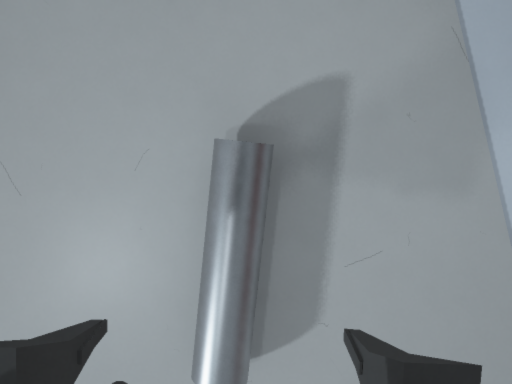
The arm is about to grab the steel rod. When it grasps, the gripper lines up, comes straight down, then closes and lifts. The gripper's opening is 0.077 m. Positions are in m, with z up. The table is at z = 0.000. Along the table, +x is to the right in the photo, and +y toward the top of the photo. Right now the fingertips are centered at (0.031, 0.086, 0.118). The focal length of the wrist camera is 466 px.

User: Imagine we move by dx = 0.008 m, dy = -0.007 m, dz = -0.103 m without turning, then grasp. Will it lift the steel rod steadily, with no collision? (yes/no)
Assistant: yes
